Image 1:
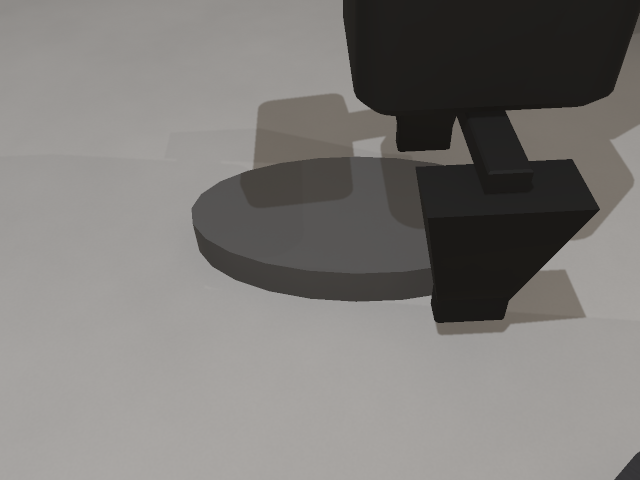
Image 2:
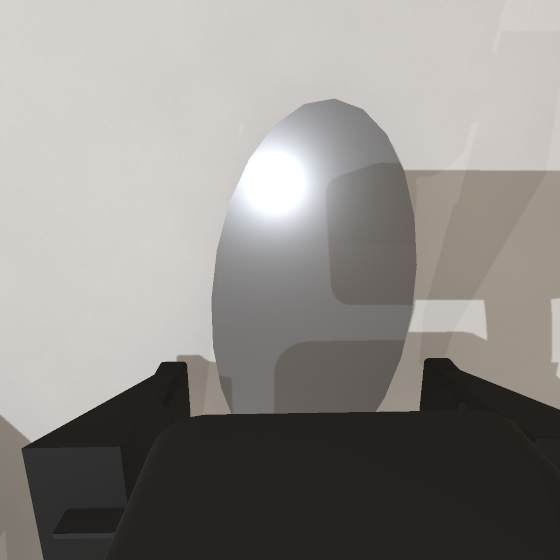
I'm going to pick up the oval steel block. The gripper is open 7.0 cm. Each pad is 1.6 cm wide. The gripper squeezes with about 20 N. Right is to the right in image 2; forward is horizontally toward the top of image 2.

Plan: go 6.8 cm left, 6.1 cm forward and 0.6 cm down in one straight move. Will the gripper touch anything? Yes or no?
Yes
